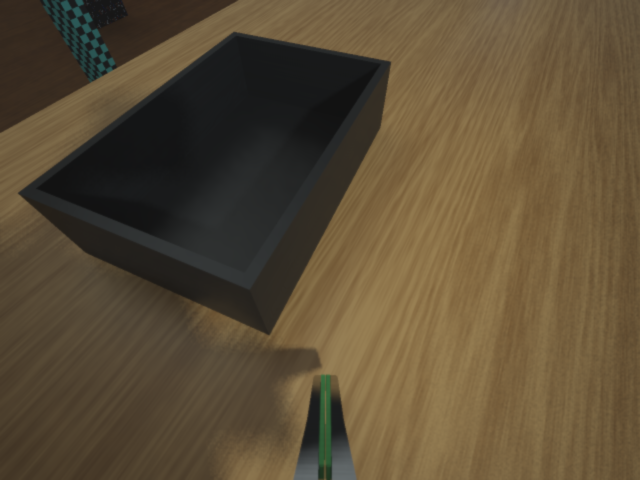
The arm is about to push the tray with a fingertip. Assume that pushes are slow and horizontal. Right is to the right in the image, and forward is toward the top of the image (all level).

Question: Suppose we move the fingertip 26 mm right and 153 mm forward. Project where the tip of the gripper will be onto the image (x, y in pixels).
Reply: (367, 103)

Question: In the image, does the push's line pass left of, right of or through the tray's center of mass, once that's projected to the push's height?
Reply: Right of it

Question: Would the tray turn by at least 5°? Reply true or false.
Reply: true

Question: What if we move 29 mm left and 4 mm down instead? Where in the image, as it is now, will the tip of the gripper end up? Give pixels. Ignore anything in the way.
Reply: (238, 382)

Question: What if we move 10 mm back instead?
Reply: (325, 415)
